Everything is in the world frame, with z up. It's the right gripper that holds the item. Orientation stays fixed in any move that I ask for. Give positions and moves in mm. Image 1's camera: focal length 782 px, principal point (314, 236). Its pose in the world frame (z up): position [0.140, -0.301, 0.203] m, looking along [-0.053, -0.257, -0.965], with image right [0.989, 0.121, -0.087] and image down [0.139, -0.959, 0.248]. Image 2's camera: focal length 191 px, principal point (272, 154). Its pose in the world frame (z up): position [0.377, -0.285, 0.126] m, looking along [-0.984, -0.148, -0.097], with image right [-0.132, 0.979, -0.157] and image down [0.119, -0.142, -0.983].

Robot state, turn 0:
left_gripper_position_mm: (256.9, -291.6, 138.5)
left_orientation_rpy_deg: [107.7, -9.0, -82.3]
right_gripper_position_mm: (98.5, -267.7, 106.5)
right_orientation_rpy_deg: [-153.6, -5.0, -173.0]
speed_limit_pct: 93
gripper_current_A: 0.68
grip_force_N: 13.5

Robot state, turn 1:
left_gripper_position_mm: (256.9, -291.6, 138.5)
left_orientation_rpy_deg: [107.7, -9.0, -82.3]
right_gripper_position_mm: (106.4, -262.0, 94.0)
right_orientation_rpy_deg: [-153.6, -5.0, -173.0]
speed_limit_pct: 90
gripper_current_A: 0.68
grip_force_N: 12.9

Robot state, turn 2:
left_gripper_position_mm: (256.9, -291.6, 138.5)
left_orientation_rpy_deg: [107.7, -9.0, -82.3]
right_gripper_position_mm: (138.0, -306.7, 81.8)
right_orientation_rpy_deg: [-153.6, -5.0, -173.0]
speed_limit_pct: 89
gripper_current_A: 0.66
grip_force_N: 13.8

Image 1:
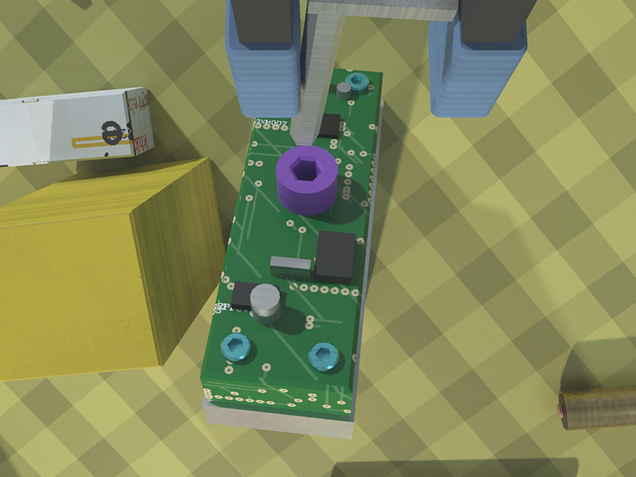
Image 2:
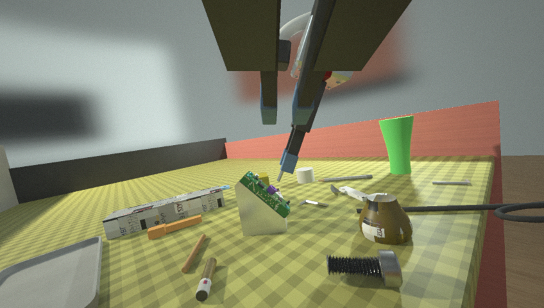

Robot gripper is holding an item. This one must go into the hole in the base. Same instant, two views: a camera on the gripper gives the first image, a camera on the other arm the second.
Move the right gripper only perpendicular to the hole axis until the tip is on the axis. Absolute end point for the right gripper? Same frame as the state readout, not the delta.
(138.2, -305.8, 80.8)
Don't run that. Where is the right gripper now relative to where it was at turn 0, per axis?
(39.5, -39.0, -24.7)
